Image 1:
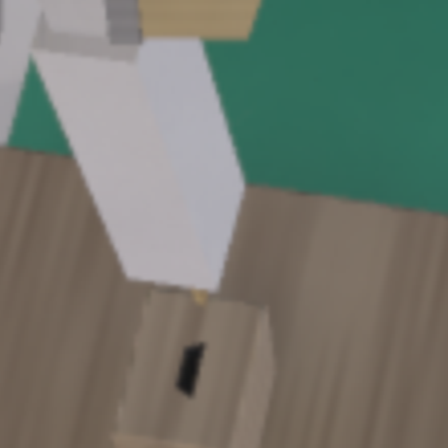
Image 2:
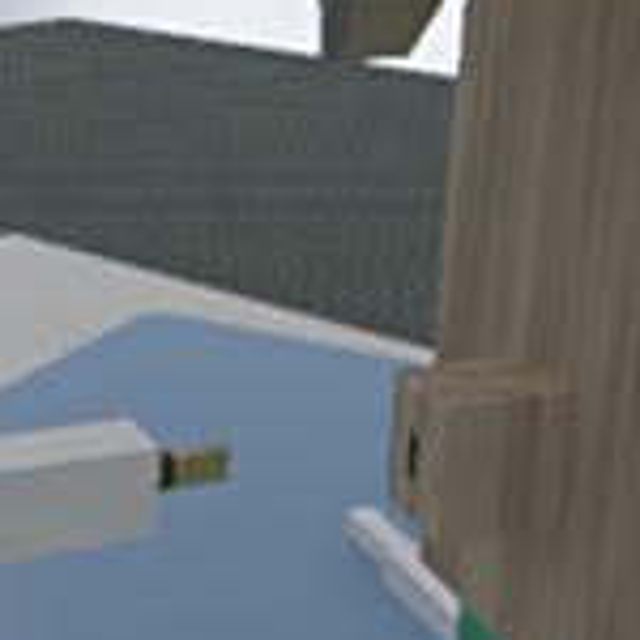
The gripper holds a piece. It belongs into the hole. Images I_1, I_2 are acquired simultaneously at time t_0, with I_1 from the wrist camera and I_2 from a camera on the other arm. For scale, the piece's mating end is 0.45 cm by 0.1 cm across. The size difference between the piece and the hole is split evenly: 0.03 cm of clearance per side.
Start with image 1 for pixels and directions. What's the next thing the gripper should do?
Swing the piece's rear end 4° to the right, pivoting on its tip. Shift the piece 2.9 mm to the left and 1.4 mm further from the camera. Then slide it straight in.
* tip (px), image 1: (205, 283)
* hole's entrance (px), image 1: (189, 368)
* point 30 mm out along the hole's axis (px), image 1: (156, 221)
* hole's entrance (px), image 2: (412, 455)
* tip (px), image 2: (227, 463)
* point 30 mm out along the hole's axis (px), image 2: (144, 489)
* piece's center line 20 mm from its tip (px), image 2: (45, 491)
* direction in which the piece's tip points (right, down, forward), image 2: [0.92, -0.11, 0.37]
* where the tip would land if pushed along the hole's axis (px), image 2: (399, 442)
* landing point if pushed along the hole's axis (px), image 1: (223, 376)
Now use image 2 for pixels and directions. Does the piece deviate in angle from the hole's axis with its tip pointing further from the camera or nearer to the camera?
further
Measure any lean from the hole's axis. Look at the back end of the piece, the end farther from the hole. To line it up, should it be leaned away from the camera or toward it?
Away
